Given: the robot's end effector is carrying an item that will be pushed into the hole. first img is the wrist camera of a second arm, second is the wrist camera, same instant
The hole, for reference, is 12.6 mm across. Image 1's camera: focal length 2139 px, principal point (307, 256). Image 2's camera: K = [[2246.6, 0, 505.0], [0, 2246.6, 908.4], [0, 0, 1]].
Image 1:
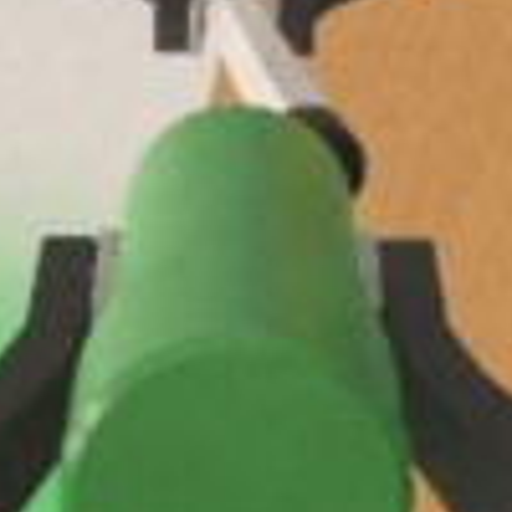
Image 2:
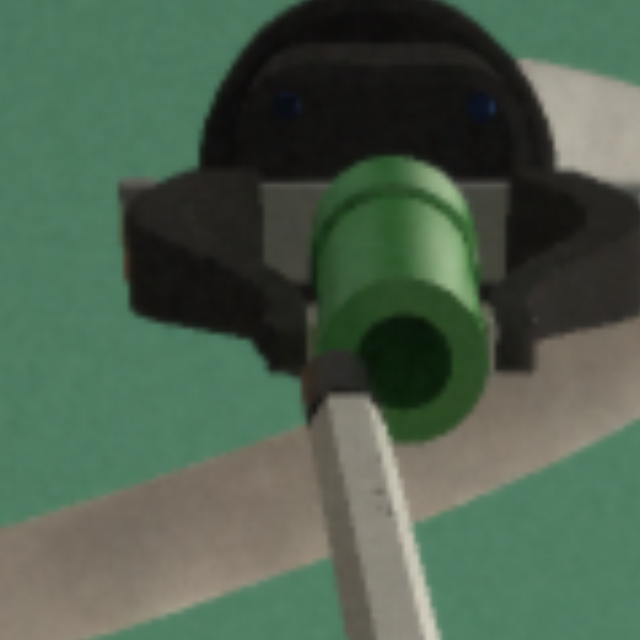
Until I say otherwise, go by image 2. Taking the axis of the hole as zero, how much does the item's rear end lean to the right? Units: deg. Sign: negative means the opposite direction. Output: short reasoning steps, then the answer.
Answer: Leading end at (337, 381)
50 mm back along its center line: (378, 571)
If it were straight, that would be at (338, 528)
The difference has a component of 37.6 px to the right
At about 9.47 px/mm, that's 37.6 / 9.47 = 4.0 mm
Its rear end leans asin(4.0 / 50) = 5° that way, so its leading end points to the left
Answer: 5
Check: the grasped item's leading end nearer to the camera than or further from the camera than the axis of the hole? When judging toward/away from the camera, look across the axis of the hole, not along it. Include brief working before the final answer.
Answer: Image 2: leading end at (337, 381), hole at (403, 362)
Image 1: leading end at (323, 170), hole at (238, 212)
Let g be the gap along the axis, d the offset away from image 2's camera, and s the offset to the right in image 2
s ≈ -8.5 mm
In image 2 it looks 1.6 mm out along the axis: 0.29 g + 0.95 d + 0.05 s = 1.6
In image 1 it looks 4.3 mm out along the axis: 0.32 g - 0.95 d + 0.04 s = 4.3
Solving: g = 10.9 mm, d = -1.2 mm
Answer: nearer
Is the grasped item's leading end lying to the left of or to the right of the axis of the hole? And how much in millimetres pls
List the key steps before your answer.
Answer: Leading end at (337, 381), hole at (403, 362)
Gap along the axis ≈ 10.6 mm
Pushed straight in, it lands at (336, 355)
Its miss has a component of 66.5 px to the left
Scale that way ≈ 7.8 px/mm
Offset = 66.5 / 7.8 = 8.5 mm
Answer: left, 8.5 mm
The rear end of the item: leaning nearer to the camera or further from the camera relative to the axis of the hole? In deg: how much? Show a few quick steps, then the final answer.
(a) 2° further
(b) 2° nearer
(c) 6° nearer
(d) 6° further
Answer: Leading end at (337, 381)
50 mm back along its center line: (378, 571)
If it were straight, that would be at (338, 528)
The difference has a component of 45.9 px further from the camera
At about 8.9 px/mm, that's 45.9 / 8.9 = 5.2 mm
Its rear end leans asin(5.2 / 50) = 6° that way, so its leading end points nearer to the camera
Answer: d
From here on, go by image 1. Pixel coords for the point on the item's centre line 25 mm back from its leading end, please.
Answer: (296, 124)
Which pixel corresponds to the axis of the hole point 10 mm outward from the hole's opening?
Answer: (238, 180)
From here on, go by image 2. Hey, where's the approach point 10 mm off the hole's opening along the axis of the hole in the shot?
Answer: (406, 387)
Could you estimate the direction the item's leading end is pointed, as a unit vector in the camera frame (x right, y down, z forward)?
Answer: [-0.15, -0.59, 0.79]
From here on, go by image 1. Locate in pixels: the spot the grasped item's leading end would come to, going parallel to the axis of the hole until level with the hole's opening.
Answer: (327, 204)
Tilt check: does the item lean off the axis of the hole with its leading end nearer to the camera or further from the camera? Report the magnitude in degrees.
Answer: nearer, 5°
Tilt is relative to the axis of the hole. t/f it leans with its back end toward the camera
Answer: false
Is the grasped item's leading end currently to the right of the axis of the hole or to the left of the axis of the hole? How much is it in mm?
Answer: right, 8.6 mm
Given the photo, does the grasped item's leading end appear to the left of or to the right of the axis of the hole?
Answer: right
